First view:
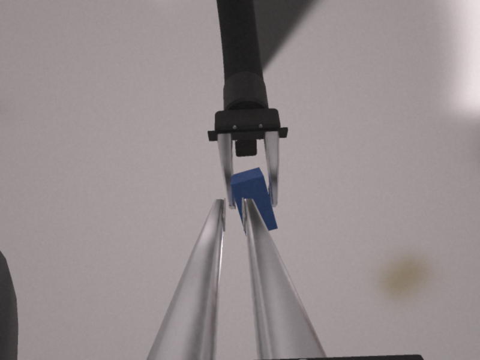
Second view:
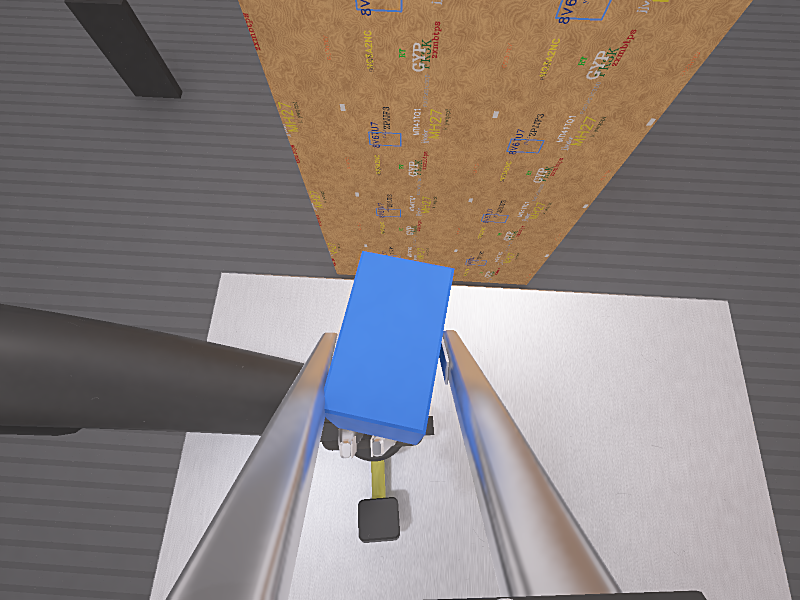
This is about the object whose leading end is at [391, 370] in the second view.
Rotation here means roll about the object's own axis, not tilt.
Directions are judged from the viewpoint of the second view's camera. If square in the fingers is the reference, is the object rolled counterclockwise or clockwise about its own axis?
Clockwise
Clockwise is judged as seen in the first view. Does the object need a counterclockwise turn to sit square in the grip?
No
